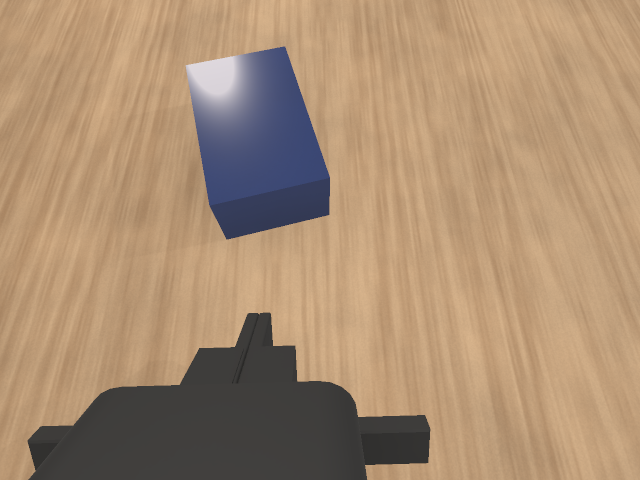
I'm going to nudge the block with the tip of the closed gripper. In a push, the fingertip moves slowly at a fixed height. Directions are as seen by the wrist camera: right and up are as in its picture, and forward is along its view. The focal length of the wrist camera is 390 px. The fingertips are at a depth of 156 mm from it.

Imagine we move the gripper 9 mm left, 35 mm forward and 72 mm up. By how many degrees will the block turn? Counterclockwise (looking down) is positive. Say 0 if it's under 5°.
0

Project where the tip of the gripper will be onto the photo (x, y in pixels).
(252, 174)
